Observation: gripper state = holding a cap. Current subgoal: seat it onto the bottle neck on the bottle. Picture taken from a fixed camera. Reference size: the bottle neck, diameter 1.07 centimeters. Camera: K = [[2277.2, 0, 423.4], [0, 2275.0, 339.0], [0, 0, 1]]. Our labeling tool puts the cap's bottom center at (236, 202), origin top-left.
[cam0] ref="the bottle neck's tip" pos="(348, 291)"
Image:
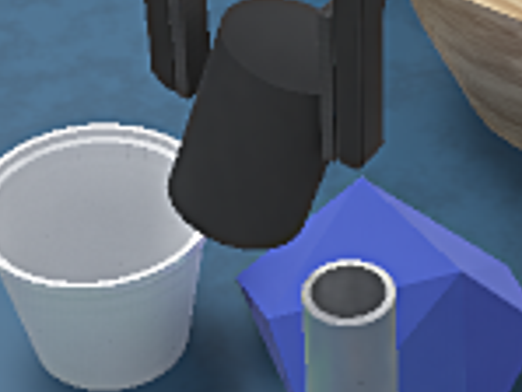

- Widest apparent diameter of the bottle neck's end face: 94 px
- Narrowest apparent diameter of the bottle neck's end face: 65 px
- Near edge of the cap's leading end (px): (238, 250)
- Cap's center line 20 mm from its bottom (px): (286, 63)
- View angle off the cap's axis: 51 degrees
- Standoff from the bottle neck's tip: 12.7 mm
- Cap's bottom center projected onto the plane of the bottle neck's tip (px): (243, 285)
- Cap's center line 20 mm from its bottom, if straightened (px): (224, 58)
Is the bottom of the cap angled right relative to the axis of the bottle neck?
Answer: No
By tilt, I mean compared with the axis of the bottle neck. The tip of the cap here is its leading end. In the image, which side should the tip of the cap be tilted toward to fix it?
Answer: Right
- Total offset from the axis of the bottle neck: 12.1 mm
